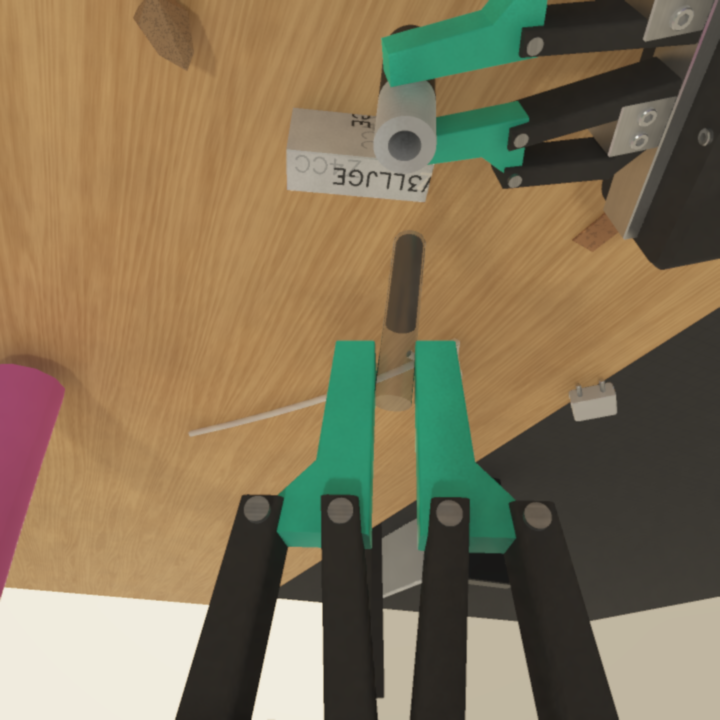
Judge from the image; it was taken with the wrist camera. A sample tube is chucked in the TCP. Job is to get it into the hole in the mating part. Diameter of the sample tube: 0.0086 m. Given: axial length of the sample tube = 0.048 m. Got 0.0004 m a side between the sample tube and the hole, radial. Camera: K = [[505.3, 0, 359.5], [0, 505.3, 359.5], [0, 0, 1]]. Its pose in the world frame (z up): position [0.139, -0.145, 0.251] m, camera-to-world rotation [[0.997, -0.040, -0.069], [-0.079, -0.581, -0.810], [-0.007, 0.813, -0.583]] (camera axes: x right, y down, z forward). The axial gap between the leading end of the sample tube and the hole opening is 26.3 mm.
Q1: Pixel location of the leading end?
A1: (409, 240)

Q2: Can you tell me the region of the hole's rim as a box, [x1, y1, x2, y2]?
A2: [387, 130, 421, 161]

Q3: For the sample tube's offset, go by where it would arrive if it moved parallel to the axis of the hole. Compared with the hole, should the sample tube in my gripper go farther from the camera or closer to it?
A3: It should go closer to the camera.

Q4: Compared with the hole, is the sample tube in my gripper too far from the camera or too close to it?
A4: It's too far from the camera.

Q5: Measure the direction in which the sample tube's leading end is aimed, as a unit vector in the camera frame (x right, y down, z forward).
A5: [0.13, -0.87, 0.48]

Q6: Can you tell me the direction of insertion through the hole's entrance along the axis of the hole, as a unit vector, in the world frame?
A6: [0.07, 0.01, -1.00]

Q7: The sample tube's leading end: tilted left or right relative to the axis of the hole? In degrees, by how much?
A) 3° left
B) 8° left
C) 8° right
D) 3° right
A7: D

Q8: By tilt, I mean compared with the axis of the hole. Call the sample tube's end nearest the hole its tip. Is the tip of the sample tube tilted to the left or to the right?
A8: The tip is tilted to the right.

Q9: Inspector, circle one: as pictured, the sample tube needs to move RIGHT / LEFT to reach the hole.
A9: Left

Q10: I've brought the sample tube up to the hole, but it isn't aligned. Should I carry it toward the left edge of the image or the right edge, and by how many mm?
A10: The left edge, 2.5 mm

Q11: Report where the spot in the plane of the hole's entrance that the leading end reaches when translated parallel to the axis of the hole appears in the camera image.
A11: (412, 179)

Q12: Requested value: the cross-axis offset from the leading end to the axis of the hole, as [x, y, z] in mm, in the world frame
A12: [-2.1, 10.8, -0.1]

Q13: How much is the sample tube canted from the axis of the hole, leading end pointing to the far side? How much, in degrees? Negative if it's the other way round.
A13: -6

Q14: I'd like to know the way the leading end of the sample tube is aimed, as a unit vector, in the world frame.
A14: [0.13, 0.11, -0.99]

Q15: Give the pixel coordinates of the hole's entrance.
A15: (404, 146)

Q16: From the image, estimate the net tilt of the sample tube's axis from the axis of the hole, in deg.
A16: 7
